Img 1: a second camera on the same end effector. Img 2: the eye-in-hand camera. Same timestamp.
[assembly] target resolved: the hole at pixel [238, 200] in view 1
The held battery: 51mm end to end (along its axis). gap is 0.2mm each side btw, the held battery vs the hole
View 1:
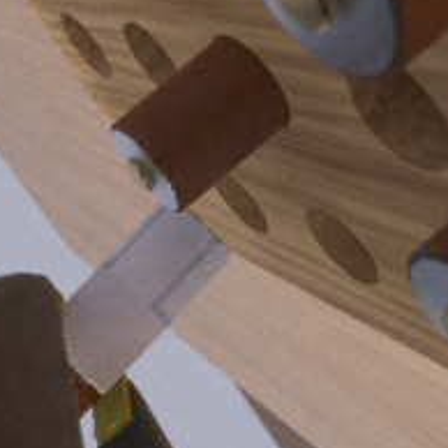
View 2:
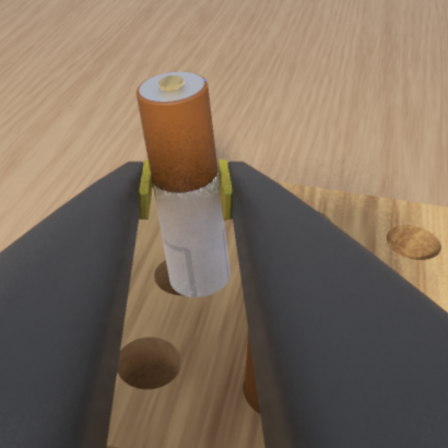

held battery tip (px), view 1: (198, 228)
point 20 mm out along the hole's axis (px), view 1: (150, 275)
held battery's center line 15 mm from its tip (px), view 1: (132, 297)
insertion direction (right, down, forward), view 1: [0.76, -0.64, 0.07]
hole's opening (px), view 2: (182, 275)
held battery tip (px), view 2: (200, 276)
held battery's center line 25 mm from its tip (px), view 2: (187, 189)
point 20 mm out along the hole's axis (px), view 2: (182, 214)
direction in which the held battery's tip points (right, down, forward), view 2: [0.12, 0.85, 0.52]
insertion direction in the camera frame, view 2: [0.00, 0.84, 0.55]
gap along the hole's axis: 11.4 mm
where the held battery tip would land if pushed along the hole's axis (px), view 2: (199, 311)
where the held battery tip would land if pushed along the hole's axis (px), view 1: (253, 181)
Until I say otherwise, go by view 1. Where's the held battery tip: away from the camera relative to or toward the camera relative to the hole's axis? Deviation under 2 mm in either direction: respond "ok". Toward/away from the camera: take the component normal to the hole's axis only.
toward
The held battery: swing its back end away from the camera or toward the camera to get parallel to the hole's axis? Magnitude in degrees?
3 degrees toward
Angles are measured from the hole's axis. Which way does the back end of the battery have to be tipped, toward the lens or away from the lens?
Toward the lens
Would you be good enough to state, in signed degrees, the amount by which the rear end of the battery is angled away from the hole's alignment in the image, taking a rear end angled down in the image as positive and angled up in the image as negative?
+6°
